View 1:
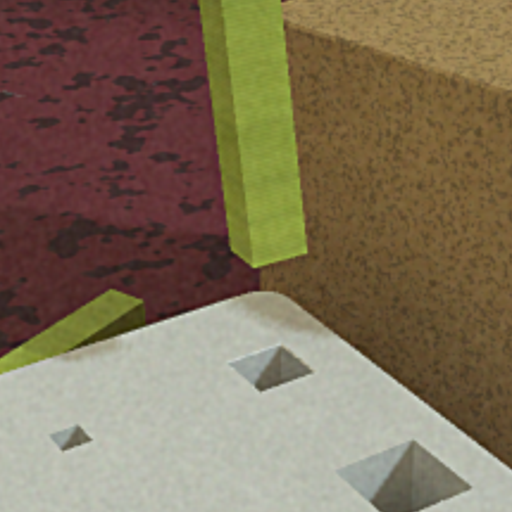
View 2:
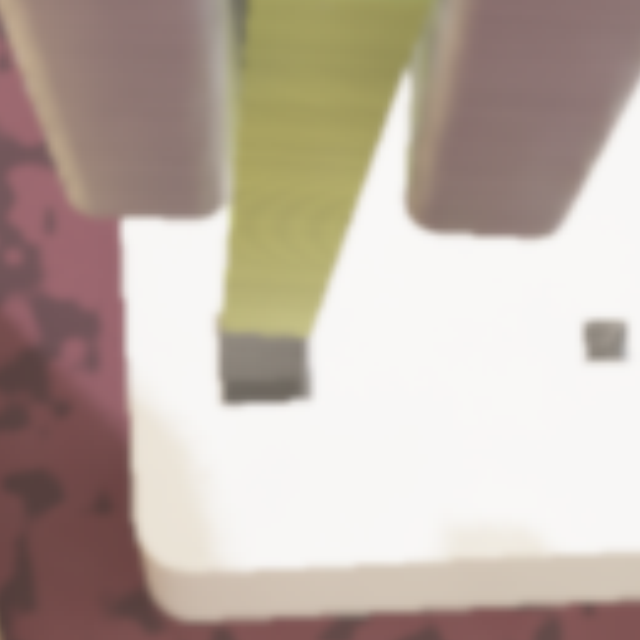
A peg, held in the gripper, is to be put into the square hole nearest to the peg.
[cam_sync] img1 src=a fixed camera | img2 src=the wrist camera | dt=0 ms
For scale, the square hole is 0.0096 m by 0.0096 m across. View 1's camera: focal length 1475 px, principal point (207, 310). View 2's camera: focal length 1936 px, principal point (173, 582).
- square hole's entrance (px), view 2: (265, 358)
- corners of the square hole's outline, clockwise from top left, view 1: (227, 362), (280, 343), (314, 371), (260, 391)
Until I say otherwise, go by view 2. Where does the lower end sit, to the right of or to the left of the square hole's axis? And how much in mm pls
0 mm
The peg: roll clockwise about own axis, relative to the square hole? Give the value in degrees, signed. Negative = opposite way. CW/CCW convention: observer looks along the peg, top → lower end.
7
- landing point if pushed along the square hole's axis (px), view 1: (271, 367)
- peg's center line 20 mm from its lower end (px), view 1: (253, 121)
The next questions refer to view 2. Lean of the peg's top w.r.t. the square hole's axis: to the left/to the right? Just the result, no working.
right
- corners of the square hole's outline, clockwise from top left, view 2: (214, 315), (310, 310), (316, 402), (219, 407)
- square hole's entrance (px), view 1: (270, 366)
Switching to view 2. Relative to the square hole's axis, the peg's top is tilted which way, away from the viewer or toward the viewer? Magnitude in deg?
toward, 7 deg
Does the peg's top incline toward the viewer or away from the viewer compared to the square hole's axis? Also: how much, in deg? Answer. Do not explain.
toward, 7 deg
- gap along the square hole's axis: 20 mm
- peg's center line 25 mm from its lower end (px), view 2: (283, 217)
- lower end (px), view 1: (268, 251)
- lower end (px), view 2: (268, 287)
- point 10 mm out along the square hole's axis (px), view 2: (266, 326)
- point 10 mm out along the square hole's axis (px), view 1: (269, 310)
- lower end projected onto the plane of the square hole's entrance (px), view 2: (264, 355)
